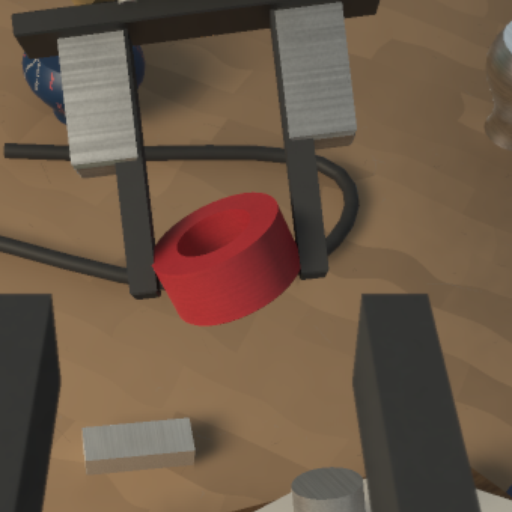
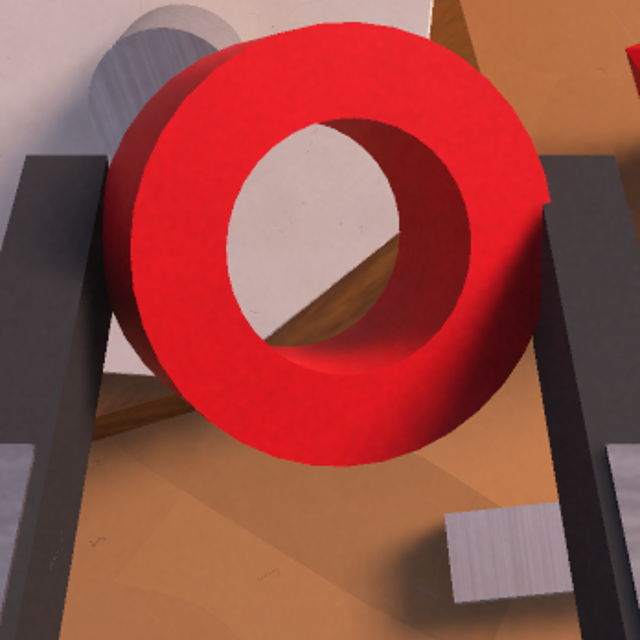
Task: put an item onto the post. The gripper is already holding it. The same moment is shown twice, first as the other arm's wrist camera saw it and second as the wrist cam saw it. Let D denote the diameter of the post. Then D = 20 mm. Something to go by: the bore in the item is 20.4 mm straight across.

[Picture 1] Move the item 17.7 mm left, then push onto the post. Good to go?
Not yet. That move goes the wrong way. Tilt the item's rear end 17 degrees right and 13 degrees away from the camera, pivoting on its leading end. Shift the item 17.7 mm right. Then slide it straight on.
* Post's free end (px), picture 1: [327, 483]
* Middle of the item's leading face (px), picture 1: [239, 283]
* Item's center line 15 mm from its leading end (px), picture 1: [215, 236]
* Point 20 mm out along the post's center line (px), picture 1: [320, 417]
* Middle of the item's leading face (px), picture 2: [293, 234]
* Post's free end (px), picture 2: [165, 104]
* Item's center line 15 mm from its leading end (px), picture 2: [347, 246]
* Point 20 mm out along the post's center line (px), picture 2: [147, 138]
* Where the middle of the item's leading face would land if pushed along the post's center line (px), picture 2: [301, 104]
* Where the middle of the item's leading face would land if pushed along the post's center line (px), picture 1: [263, 490]
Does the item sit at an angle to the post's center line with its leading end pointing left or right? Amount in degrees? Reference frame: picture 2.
Left, 18 degrees
